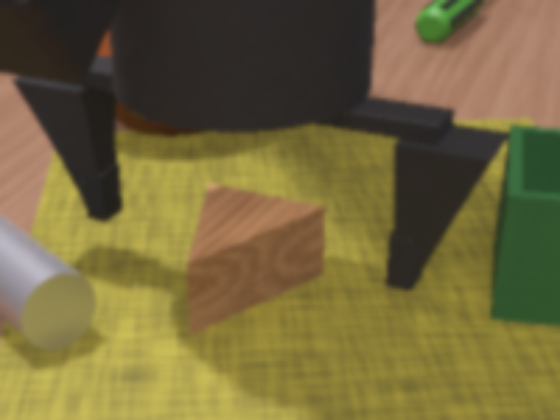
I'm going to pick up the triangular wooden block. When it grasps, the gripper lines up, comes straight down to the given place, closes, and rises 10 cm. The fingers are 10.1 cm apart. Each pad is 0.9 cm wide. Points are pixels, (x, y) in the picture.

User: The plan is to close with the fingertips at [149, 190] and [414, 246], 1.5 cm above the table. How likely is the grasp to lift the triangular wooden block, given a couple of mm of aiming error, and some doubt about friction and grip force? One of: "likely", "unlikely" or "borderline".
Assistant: borderline
